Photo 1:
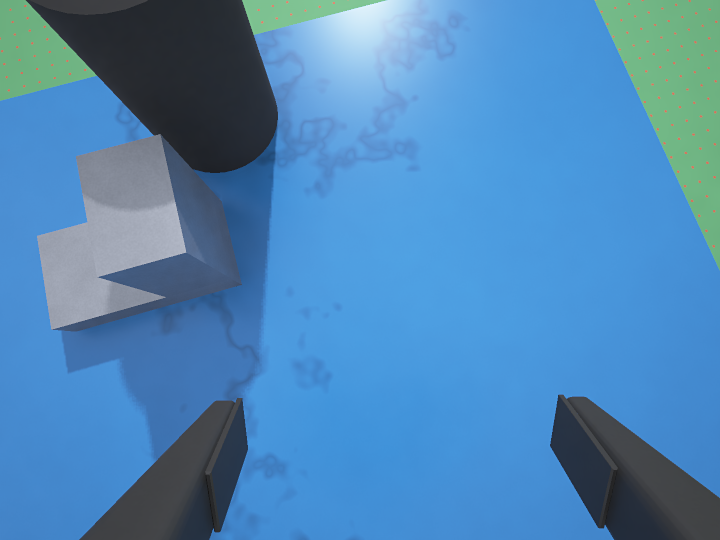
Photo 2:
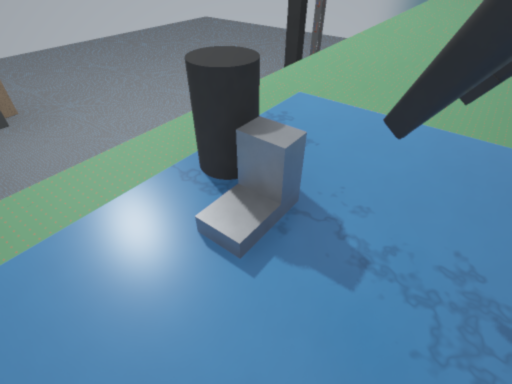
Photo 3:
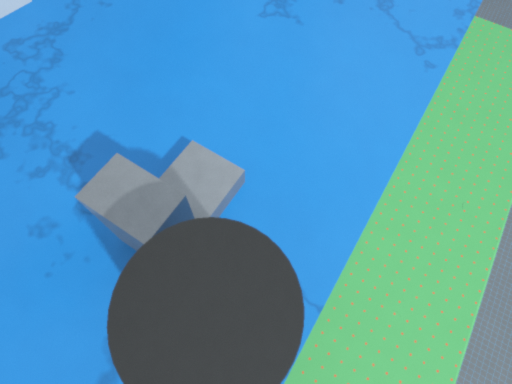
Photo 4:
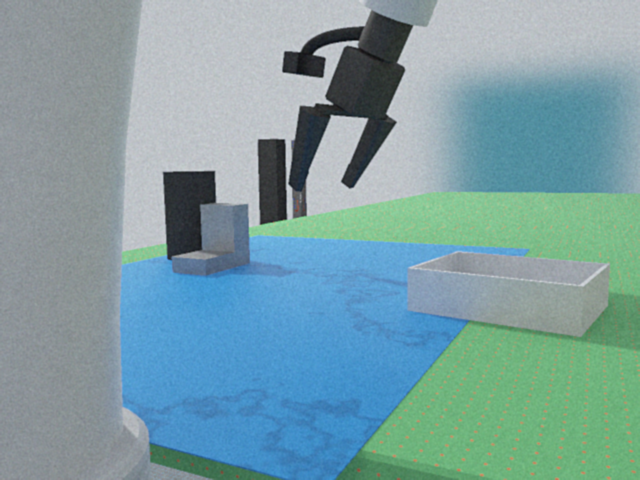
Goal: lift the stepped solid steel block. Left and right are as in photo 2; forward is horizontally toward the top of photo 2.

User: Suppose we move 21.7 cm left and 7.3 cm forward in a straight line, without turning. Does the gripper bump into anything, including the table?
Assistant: Yes
